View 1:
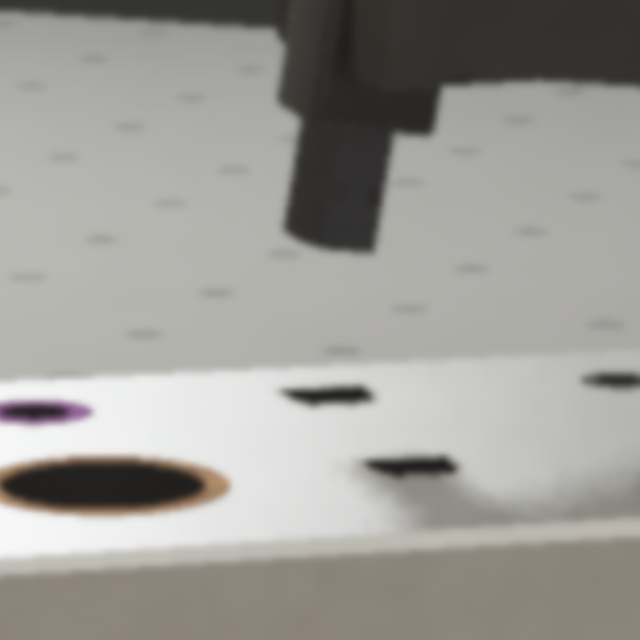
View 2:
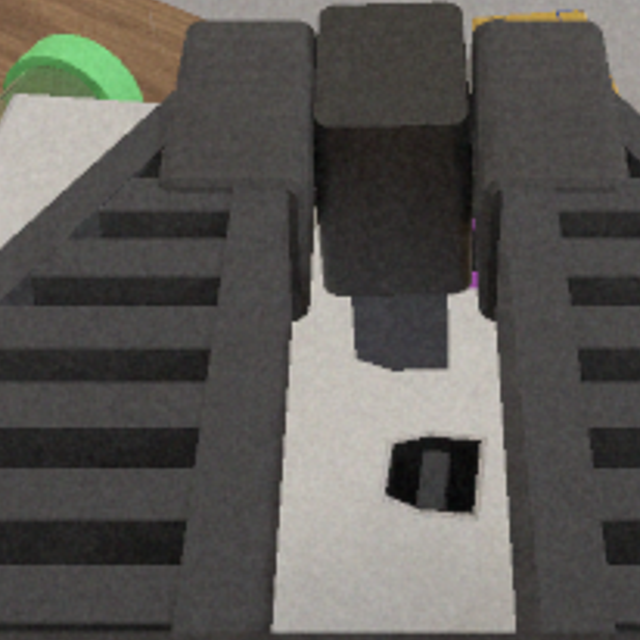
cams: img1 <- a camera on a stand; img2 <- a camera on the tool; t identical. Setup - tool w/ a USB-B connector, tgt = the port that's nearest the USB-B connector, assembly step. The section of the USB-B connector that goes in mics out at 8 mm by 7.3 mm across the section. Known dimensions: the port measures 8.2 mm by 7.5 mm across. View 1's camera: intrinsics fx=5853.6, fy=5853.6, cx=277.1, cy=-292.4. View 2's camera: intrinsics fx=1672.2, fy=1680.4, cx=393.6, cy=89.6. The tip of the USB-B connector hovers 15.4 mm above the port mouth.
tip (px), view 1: [333, 244]
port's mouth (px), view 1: [330, 396]
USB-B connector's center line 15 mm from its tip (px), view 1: [359, 90]
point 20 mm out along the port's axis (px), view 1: [332, 191]
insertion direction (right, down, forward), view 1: [-0.01, 0.99, 0.11]
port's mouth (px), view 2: [433, 473]
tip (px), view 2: [401, 331]
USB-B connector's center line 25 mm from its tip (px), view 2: [392, 108]
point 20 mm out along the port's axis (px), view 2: [436, 295]
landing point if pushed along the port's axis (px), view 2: [401, 465]
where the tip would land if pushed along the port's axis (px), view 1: [332, 403]
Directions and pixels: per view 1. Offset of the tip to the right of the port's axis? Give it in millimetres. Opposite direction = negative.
0.2
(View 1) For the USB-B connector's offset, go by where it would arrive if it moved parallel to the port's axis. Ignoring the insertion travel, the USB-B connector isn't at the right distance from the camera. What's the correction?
Move it farther from the camera.
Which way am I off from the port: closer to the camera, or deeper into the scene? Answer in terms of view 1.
Closer to the camera.
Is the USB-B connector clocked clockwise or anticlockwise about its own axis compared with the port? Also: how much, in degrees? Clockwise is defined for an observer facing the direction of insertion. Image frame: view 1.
anticlockwise, 6.6°
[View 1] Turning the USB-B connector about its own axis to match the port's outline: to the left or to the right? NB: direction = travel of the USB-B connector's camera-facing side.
left
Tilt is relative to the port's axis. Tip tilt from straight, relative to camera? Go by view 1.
1.8° toward the camera.
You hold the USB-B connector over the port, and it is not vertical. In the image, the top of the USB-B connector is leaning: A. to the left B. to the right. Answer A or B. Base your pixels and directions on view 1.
B
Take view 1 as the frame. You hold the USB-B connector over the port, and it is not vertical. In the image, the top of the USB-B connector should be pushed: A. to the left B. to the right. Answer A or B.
A
